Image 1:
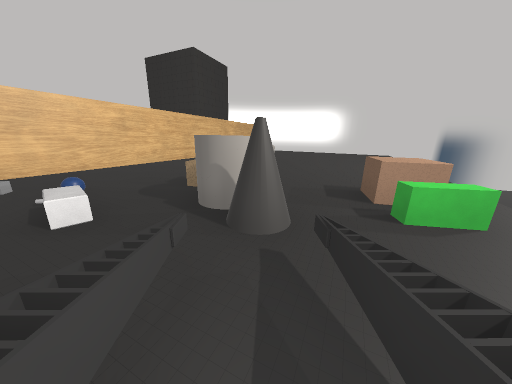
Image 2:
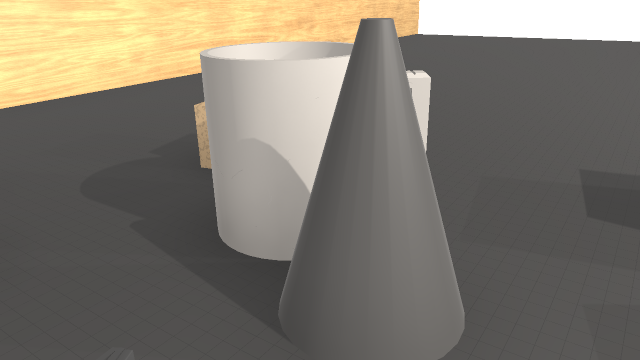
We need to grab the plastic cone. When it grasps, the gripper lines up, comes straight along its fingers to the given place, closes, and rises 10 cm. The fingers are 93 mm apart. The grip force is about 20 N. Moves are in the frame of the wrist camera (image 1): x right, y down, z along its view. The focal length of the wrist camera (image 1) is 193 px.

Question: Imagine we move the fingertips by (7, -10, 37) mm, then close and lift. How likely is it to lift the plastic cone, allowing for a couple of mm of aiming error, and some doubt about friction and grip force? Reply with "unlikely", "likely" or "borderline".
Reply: unlikely

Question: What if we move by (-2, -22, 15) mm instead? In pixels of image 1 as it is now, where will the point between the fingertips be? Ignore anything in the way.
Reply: (248, 191)

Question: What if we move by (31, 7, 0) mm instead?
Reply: (293, 231)

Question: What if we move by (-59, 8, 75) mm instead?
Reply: (200, 218)

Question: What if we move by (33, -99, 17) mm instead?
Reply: (291, 97)
